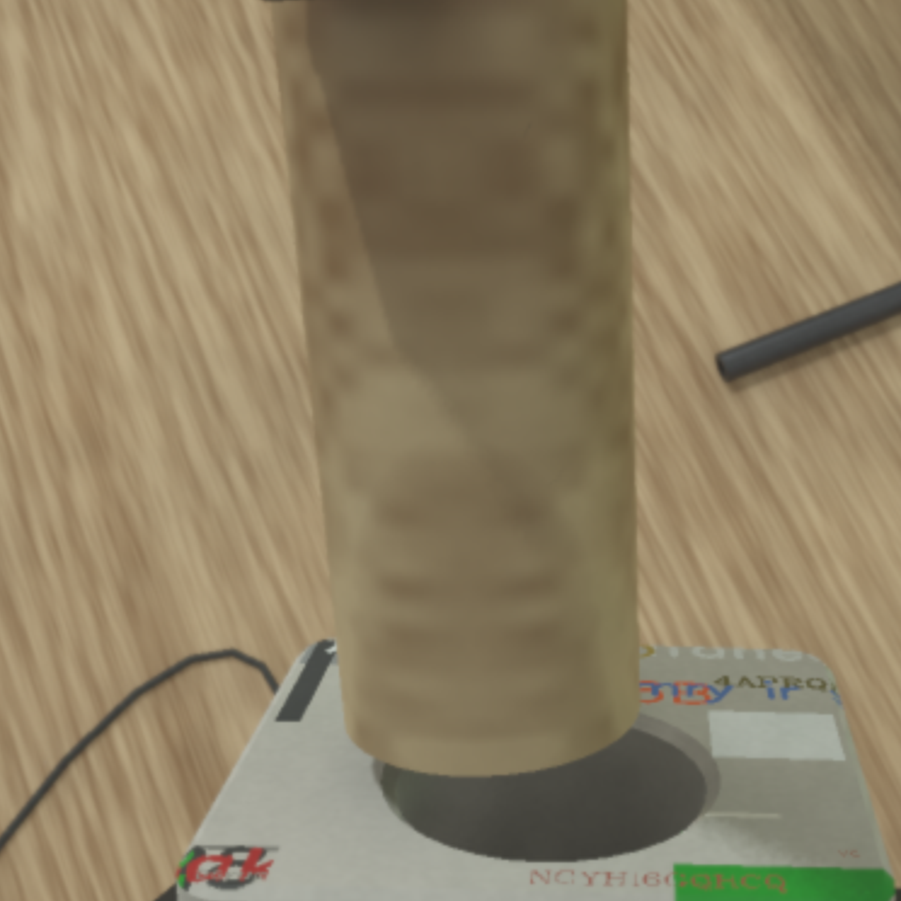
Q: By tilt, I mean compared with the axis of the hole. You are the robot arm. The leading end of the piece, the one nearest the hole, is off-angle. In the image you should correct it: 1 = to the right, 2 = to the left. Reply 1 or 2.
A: 2
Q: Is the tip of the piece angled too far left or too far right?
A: Too far right
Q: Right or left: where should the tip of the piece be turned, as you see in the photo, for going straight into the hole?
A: left
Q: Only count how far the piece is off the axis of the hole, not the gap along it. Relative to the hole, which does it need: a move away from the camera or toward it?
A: toward
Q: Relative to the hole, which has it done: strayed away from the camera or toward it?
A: away
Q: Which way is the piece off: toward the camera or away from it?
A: Away from the camera, 1.2 mm.
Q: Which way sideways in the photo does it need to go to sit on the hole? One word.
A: right
